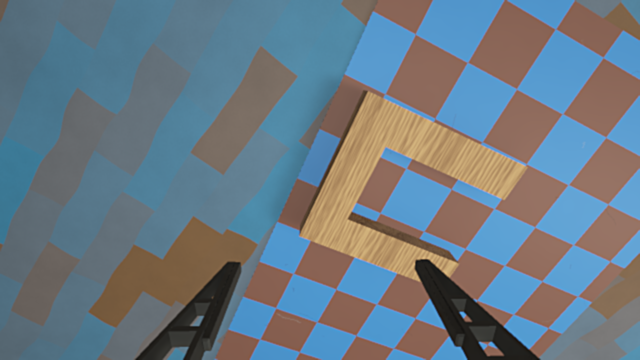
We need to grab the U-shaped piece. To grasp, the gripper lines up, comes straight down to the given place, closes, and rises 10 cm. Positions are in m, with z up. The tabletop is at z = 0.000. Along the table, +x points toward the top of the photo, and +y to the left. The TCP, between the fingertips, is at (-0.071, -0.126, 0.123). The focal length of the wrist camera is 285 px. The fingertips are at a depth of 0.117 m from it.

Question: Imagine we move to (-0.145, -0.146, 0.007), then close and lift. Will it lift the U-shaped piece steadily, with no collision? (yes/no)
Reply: no

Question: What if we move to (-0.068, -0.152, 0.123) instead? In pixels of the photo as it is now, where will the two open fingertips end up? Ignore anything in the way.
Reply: (303, 259) and (477, 256)
